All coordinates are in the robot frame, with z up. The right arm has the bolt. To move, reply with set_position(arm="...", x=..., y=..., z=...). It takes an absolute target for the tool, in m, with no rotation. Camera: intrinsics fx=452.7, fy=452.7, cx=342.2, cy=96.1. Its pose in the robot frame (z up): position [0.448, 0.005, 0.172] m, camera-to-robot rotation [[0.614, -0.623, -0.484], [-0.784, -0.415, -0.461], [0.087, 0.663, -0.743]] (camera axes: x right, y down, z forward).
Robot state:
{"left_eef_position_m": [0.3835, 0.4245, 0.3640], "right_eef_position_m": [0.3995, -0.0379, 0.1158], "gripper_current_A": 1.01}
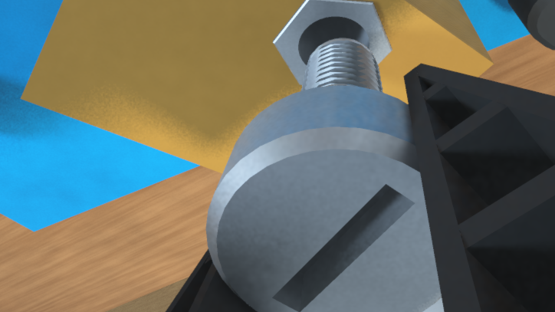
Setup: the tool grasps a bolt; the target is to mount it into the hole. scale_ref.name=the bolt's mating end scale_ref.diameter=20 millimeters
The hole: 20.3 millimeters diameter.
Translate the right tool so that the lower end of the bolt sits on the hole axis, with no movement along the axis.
set_position(arm="right", x=0.4001, y=-0.0352, z=0.1158)
